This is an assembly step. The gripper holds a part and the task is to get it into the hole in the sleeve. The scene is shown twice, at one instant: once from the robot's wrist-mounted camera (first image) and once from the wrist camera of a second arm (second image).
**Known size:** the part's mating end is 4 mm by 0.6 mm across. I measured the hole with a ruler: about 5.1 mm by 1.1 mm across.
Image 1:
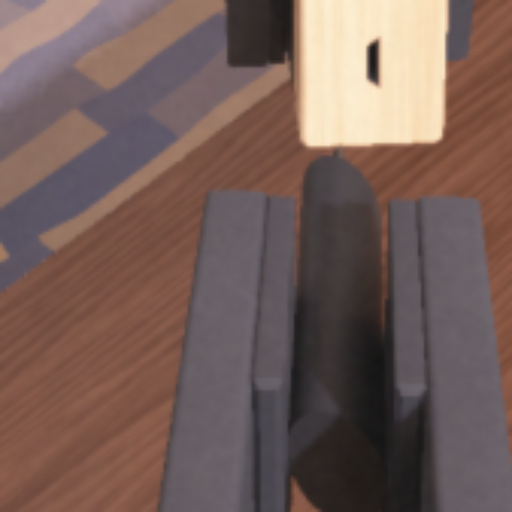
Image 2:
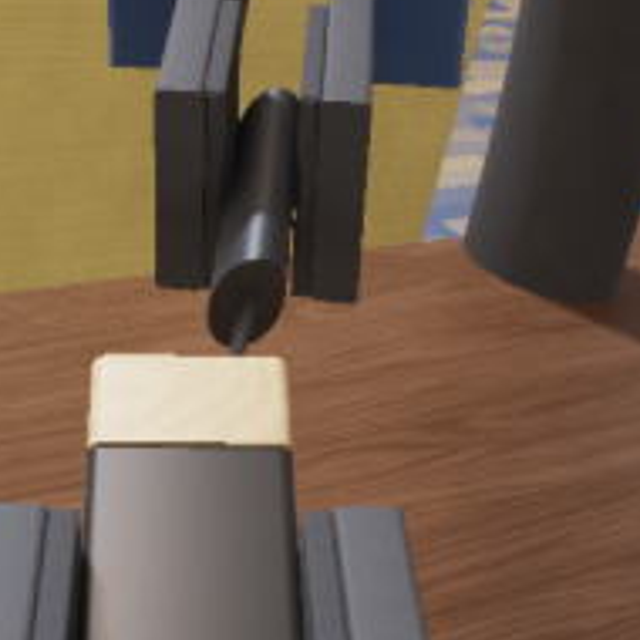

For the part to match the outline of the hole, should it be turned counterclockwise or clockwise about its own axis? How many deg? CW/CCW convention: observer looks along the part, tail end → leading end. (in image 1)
Clockwise, 19°
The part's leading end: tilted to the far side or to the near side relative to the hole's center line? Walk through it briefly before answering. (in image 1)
If it were straight, the part would be seen about 31° from end-on
It's seen about 37° from end-on
Its tail end leans 37 - 31 = 6° to the far side, so its leading end points to the near side
So: Near side
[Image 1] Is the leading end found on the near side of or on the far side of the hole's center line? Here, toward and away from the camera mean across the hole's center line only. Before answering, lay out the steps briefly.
Image 1: leading end at x=342, y=155, hole at x=373, y=62
Image 2: leading end at x=239, y=358, hole at x=189, y=434
Let g be the gap along the axis, d the offset away from image 1's camera, and s the offset to the right in image 1
s ≈ -4.6 mm
In image 1 it looks 6.8 mm out along the axis: 0.47 g + 0.88 d + 0.03 s = 6.8
In image 2 it looks 5.9 mm out along the axis: 0.78 g - 0.61 d + 0.14 s = 5.9
Solving: g = 10.3 mm, d = 2.4 mm
So: Far side
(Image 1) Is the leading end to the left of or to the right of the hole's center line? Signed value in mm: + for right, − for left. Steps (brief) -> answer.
Leading end at x=342, y=155, hole at x=373, y=62
Gap along the axis ≈ 10.3 mm
Pushed straight in, it lands at x=330, y=97
Its miss has a component of 49.7 px left
Scale that way ≈ 10.78 px/mm
Offset = 49.7 / 10.78 = 4.6 mm
So: -4.6
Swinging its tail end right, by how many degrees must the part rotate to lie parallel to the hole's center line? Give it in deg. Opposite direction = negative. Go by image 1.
8
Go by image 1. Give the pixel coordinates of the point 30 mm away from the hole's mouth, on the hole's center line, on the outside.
x=426, y=253
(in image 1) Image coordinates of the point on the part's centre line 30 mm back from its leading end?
x=338, y=434
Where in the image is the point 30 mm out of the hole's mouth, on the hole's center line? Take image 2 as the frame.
x=189, y=161
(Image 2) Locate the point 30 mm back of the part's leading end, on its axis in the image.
x=266, y=146
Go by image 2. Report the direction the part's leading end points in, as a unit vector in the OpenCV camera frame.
[-0.14, 0.48, -0.86]
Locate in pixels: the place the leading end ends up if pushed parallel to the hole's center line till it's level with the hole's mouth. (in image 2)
x=243, y=465
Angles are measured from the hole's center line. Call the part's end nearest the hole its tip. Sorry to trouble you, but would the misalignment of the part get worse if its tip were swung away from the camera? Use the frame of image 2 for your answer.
No
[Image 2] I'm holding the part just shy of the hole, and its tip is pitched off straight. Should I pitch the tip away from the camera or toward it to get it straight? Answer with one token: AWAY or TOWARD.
AWAY
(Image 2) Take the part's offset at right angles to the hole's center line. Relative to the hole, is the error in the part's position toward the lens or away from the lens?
Away from the lens
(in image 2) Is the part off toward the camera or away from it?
away
